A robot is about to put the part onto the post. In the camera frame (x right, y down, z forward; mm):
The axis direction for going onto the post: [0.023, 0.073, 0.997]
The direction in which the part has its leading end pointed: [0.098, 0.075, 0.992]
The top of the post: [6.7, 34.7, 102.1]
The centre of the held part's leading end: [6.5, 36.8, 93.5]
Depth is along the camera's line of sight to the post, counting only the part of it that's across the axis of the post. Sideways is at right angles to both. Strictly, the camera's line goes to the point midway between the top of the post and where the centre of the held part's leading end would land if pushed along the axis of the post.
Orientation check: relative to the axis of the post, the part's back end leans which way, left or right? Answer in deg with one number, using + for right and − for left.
-4
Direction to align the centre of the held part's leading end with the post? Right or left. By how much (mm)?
0.4 mm right
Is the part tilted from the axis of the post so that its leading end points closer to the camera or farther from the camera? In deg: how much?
1 deg farther
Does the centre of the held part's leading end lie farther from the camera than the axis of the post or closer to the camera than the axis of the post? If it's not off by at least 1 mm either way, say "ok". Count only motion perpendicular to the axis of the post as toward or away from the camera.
farther
